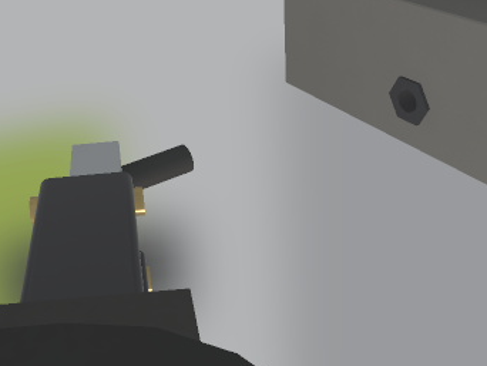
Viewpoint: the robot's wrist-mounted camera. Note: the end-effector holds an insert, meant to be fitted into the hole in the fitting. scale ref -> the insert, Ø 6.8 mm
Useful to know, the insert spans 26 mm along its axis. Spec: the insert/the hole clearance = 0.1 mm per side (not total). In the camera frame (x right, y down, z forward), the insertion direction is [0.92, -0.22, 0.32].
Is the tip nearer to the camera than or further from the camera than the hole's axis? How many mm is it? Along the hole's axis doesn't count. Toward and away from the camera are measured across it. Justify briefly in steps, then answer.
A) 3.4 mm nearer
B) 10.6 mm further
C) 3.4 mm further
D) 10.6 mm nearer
Tip at (186, 157), hole at (407, 101)
Gap along the axis ≈ 74.8 mm
Pushed straight in, it lands at (429, 85)
Its miss has a component of 26.3 px nearer to the camera
Scale that way ≈ 2.49 px/mm
Offset = 26.3 / 2.49 = 10.6 mm
Final answer: D
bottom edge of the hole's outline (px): (411, 112)
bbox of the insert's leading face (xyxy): [179, 144, 193, 171]
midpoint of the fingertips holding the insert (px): (98, 177)
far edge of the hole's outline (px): (399, 103)
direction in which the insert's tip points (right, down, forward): [0.90, -0.27, 0.33]
